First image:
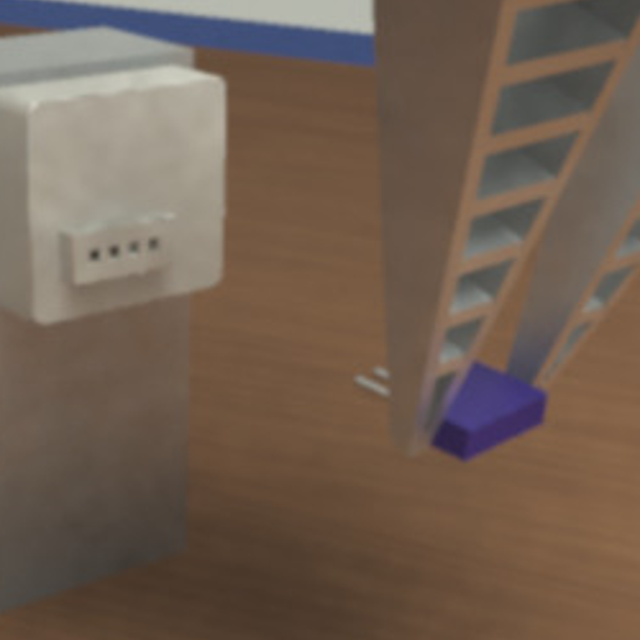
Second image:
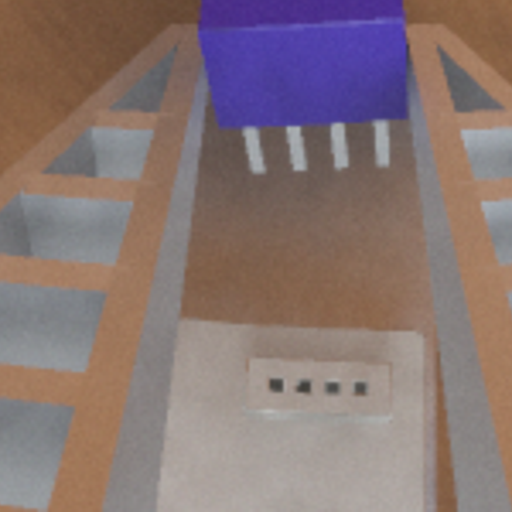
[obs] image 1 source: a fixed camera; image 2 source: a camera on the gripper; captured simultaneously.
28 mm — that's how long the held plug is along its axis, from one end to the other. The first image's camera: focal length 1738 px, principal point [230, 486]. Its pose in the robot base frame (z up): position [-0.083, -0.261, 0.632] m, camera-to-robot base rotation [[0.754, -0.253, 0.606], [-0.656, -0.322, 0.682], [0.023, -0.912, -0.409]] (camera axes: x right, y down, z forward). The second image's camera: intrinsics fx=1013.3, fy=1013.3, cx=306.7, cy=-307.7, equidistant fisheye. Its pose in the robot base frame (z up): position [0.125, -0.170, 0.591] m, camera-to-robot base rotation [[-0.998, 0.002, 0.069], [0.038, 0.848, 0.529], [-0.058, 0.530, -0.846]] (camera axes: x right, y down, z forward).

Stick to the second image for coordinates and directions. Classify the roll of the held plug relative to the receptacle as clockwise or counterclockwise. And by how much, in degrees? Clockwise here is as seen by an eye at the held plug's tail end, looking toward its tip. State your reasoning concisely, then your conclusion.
Across its tip, its midline runs from [252, 167] to [389, 160]
Matched to the receptacle, that would run from [252, 164] to [389, 163]
So it's rolled about 3° counterclockwise
=> 3° counterclockwise

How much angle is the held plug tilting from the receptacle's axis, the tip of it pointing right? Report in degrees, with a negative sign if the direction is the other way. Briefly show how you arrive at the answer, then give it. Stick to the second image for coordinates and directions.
Tip at [320, 164]
20 mm back along its center line: [306, 56]
If it were straight, that would be at [320, 69]
The difference has a component of 13.8 px left
At about 9.23 px/mm, that's 13.8 / 9.23 = 1.5 mm
Its tail end leans asin(1.5 / 20) = 4° that way, so its tip points right
=> 4

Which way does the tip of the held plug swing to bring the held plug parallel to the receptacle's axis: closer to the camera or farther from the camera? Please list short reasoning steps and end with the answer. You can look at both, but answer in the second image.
If it were straight, the held plug would be seen about 31° from end-on
It's seen about 37° from end-on
Its tail end leans 37 - 31 = 6° farther from the camera, so its tip points closer to the camera
=> farther

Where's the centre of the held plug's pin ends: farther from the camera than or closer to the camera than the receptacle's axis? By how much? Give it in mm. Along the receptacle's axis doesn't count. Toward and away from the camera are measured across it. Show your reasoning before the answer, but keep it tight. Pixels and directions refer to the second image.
The second image: tip at [320, 164], receptacle at [318, 386]
The first image: tip at [385, 369], receptacle at [125, 250]
Let g be the gap along the axis, d the offset away from the second image's camera, and s the offset to the right in the second image
s ≈ 0.5 mm
In the second image it looks 27.9 mm out along the axis: 0.32 g + 0.95 d = 27.9
In the first image it looks 50.7 mm out along the axis: 0.63 g + 0.38 d - 0.67 s = 50.7
Solving: g = 79.4 mm, d = 2.6 mm
=> 2.6 mm farther

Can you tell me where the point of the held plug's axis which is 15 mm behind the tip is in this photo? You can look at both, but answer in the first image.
[449, 399]

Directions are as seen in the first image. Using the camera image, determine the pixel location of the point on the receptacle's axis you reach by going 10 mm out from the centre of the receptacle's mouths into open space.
[153, 261]

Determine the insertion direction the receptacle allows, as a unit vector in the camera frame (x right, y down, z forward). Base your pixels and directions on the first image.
[-0.64, -0.33, 0.70]

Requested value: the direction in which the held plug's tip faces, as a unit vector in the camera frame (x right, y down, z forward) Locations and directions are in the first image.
[-0.69, -0.39, 0.61]

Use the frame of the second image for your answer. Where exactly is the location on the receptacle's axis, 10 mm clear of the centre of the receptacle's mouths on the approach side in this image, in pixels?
[318, 369]

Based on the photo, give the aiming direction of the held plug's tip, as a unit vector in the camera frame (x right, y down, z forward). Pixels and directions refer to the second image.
[0.09, 0.89, 0.44]

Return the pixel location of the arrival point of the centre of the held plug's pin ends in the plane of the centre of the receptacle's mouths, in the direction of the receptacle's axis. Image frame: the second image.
[320, 373]

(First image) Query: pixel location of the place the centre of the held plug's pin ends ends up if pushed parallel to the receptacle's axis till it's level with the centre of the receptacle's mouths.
[124, 263]
